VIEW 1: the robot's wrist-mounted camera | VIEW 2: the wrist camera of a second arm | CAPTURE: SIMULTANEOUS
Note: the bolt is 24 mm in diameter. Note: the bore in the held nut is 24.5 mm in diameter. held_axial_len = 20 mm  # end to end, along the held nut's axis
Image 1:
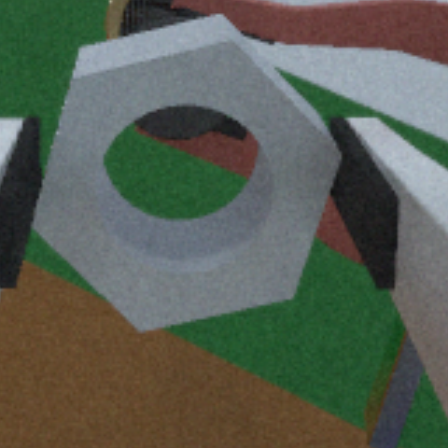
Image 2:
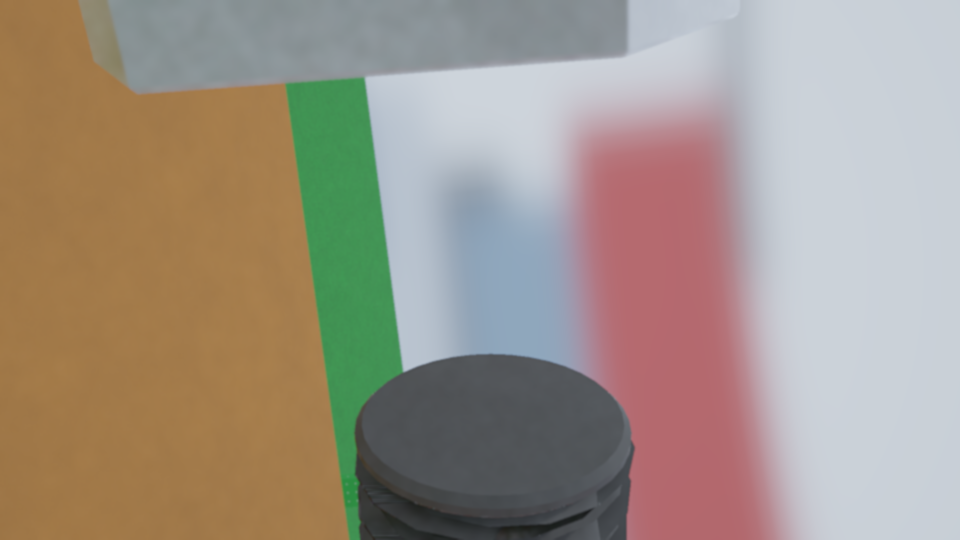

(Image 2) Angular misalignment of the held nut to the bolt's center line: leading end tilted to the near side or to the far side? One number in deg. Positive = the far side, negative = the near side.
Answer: 1

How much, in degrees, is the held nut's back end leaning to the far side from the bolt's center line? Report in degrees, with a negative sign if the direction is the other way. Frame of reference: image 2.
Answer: -1

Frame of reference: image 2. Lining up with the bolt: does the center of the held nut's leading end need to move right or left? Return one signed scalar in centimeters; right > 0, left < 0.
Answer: 0.57

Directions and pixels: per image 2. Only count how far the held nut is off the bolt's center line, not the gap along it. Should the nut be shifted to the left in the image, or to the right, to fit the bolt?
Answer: It should be shifted to the right.

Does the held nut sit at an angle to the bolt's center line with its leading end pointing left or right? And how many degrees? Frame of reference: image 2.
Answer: right, 4°

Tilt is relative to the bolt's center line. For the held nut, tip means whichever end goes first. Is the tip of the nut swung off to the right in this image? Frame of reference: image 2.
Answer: Yes.

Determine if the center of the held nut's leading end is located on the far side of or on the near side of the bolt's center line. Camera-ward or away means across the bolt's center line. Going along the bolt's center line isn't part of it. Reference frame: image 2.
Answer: near side
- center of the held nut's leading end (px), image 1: (179, 146)
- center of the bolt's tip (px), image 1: (177, 80)
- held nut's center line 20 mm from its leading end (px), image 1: (184, 189)
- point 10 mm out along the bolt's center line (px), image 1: (179, 89)
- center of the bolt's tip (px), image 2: (492, 412)
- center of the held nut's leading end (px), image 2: (413, 41)
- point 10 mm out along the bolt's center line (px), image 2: (493, 303)
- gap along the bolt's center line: 2.99 cm
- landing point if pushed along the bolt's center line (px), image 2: (424, 418)
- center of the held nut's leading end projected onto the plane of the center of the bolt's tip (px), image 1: (173, 110)
